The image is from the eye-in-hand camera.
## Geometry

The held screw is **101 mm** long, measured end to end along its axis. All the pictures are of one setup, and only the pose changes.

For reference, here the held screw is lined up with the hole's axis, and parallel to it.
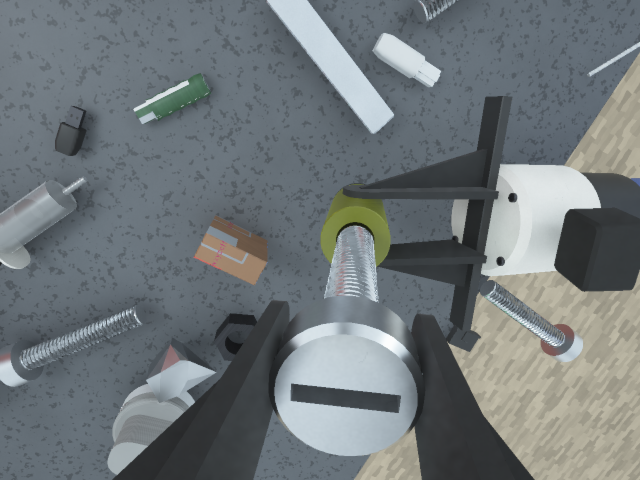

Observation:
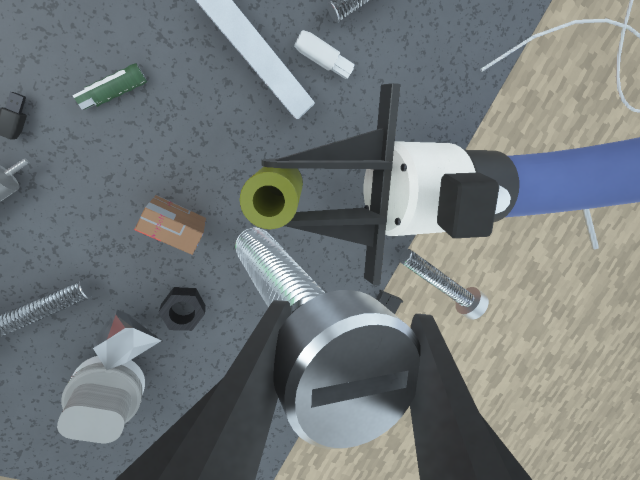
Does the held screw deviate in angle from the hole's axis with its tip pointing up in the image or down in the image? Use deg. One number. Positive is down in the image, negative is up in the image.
0

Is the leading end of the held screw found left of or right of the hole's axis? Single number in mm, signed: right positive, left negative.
-1.2

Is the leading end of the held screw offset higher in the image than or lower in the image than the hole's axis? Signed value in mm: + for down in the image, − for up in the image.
9.5
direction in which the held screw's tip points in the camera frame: [-0.36, -0.27, 0.90]

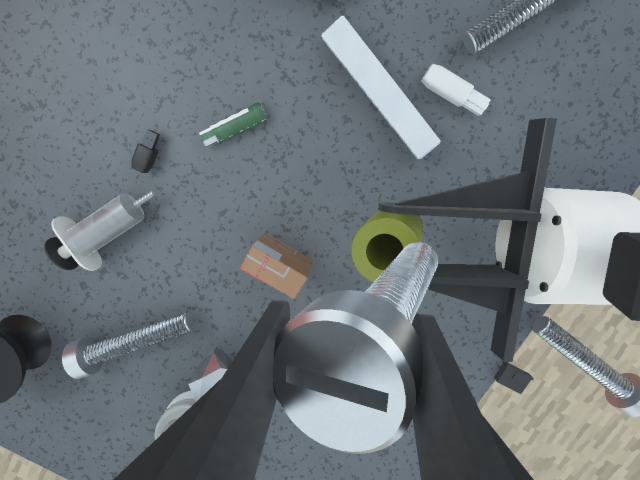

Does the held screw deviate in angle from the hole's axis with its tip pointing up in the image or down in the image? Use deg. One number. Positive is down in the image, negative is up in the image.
-1

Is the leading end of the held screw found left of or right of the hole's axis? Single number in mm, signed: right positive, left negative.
15.1

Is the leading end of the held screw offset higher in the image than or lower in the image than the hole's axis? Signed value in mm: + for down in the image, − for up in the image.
0.7
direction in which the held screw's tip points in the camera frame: [0.38, -0.20, 0.90]

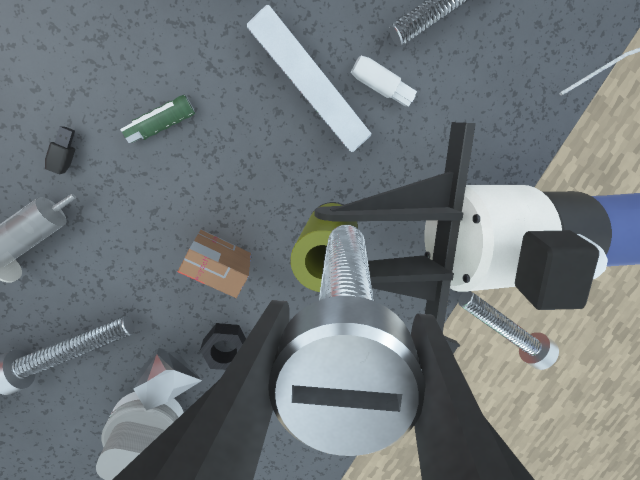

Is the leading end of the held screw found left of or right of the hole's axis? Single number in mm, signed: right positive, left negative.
8.1

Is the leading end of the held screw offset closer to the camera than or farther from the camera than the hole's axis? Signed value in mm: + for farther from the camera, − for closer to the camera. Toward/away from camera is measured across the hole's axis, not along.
-14.9
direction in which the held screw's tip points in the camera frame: [0.06, -0.29, 0.96]

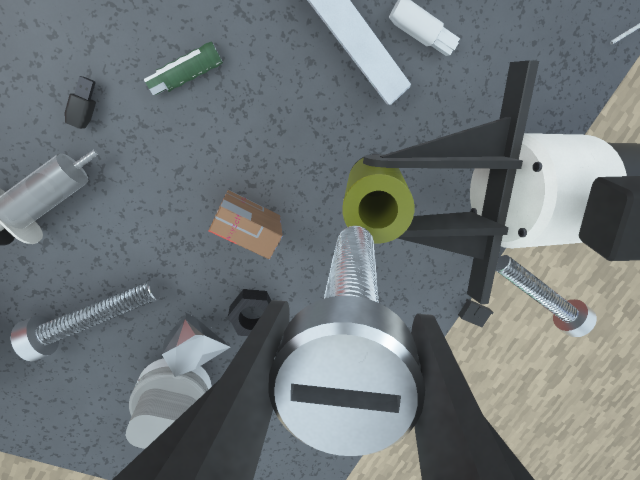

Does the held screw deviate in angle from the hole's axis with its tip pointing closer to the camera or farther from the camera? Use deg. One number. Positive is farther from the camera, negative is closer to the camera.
3

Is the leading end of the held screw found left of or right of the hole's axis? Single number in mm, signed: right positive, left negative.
-9.9

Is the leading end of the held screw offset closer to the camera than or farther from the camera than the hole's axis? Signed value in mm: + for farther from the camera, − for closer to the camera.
13.1
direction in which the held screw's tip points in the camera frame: [0.10, -0.29, 0.95]

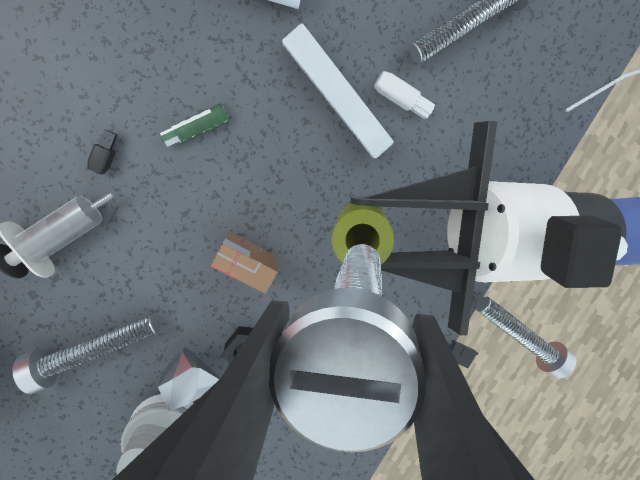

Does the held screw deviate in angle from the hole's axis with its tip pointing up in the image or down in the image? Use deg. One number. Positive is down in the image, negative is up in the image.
0

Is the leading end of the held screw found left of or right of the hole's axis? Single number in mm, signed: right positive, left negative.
-0.2

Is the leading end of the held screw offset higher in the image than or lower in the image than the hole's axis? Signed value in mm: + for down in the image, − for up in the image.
4.4
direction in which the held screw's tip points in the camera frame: [0.14, -0.18, 0.97]

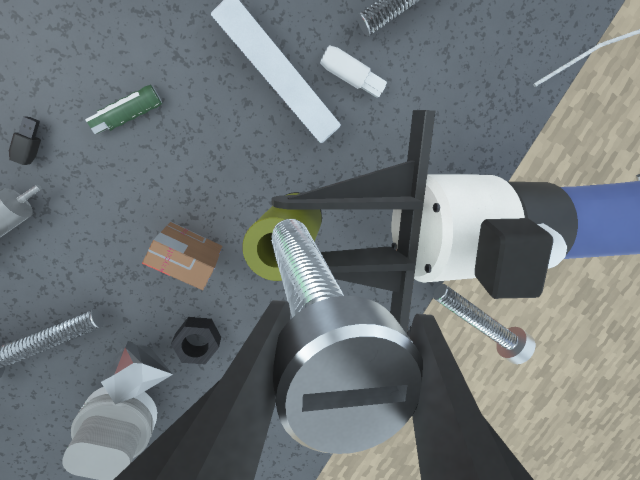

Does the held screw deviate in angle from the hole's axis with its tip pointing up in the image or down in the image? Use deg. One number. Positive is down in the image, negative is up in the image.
-2

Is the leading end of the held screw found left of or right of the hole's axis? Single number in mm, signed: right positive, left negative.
8.6

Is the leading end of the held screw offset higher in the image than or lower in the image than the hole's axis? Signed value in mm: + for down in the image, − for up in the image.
-9.7
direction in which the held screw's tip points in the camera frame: [-0.20, -0.32, 0.93]
